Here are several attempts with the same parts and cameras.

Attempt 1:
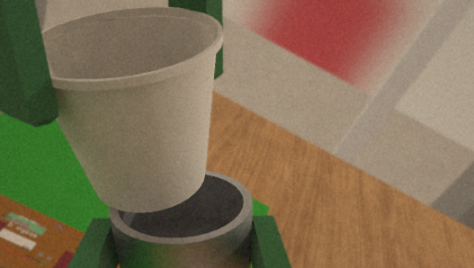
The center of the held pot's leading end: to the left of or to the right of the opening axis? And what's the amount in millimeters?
Left, 8 mm

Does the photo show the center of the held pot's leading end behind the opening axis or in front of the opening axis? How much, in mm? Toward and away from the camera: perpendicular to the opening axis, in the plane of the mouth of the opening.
Behind, 12 mm

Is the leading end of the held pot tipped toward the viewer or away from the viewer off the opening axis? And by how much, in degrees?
Away, 8.8°

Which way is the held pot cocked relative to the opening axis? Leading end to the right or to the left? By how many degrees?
Right, 3.2°

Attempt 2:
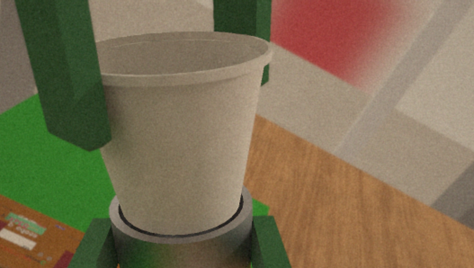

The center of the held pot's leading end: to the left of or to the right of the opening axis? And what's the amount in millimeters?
0 mm

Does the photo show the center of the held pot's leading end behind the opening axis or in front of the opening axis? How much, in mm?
0 mm

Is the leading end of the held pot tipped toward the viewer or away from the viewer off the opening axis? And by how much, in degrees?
0.0°

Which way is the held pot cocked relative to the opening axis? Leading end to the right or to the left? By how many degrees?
0.0°

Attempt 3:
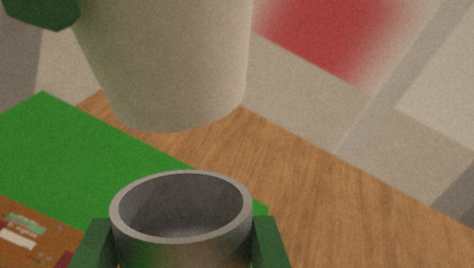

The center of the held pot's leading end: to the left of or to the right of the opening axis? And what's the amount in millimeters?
Right, 2 mm

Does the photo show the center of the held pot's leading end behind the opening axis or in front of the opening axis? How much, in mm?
Behind, 2 mm

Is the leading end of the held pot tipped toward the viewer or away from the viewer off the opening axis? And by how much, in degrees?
Away, 10.5°

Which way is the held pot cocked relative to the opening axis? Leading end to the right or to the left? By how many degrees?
Right, 5.8°

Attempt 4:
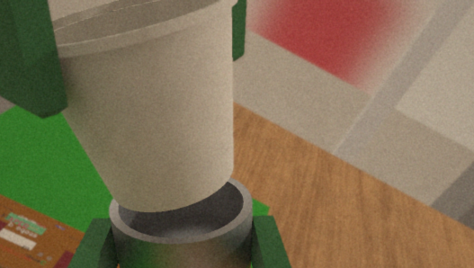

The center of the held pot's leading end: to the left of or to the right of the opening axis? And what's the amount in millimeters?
Left, 2 mm

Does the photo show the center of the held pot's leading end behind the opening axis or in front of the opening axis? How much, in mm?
In front, 2 mm

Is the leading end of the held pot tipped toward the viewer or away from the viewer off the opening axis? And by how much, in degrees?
Away, 1.9°

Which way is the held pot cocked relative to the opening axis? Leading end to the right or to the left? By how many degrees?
Right, 9.3°

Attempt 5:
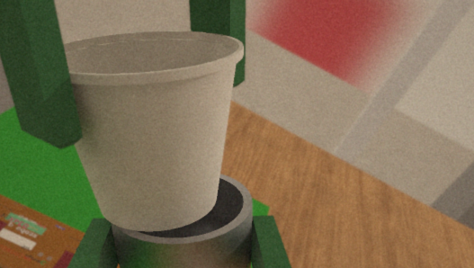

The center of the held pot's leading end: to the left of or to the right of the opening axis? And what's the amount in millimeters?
Left, 6 mm

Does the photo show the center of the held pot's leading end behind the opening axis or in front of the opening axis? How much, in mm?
Behind, 3 mm

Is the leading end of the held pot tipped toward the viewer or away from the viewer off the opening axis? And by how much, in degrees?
0.0°

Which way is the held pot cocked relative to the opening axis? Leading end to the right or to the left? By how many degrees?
0.0°

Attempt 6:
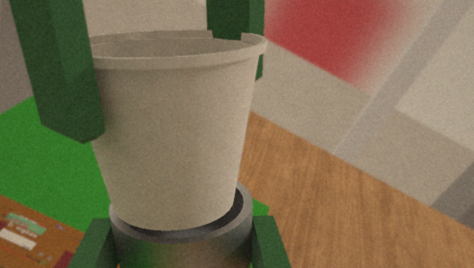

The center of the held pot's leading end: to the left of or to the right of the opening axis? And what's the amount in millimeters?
Left, 2 mm

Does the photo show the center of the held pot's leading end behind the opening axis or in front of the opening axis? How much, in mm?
In front, 2 mm

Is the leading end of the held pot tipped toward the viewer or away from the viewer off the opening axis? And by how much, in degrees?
Toward, 3.1°

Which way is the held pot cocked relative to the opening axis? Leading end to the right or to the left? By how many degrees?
Left, 1.0°

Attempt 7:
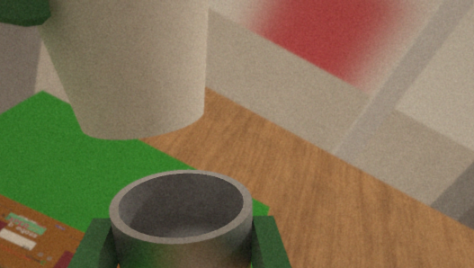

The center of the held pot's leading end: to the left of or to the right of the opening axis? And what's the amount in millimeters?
Left, 8 mm

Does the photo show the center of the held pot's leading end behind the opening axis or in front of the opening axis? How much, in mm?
Behind, 10 mm

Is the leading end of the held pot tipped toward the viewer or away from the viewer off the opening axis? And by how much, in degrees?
Toward, 1.8°

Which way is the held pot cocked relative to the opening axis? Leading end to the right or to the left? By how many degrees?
Right, 3.3°

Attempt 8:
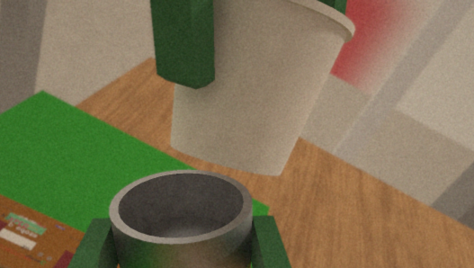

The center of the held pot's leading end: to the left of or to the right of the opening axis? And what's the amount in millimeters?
Right, 14 mm

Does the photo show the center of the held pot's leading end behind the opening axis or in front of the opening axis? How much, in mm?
Behind, 10 mm

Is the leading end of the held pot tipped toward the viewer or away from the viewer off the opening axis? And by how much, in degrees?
Toward, 17.1°

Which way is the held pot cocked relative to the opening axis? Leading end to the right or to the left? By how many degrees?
Left, 17.1°
